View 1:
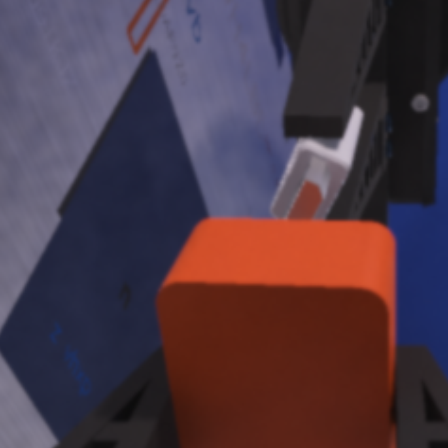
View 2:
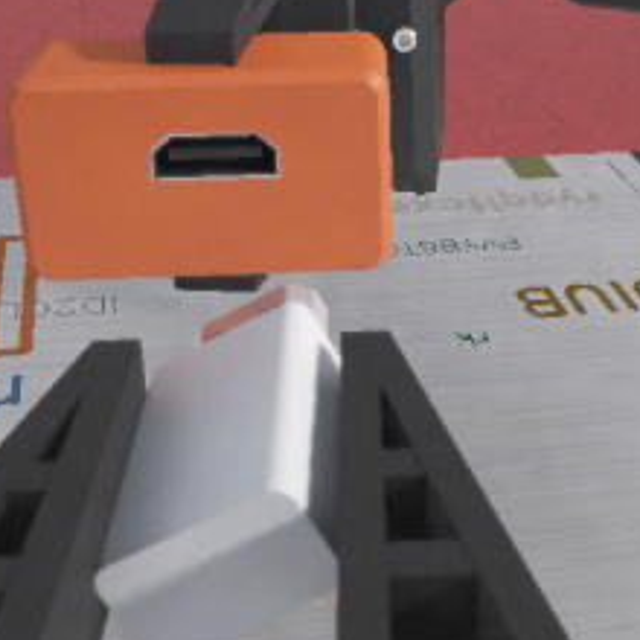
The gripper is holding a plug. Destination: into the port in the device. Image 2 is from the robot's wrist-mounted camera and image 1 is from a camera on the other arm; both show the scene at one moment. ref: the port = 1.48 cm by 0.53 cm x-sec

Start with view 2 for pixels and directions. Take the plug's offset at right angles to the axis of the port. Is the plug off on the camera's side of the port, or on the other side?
the other side
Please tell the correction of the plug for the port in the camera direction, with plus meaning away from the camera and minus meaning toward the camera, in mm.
-5.5 mm
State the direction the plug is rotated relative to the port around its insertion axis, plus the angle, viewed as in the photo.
counterclockwise, 27°
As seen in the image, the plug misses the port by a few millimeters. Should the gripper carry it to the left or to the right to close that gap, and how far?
To the left, 8.1 mm
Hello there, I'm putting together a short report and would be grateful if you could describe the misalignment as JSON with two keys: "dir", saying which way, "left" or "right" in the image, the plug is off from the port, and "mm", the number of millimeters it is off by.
{"dir": "right", "mm": 8.1}
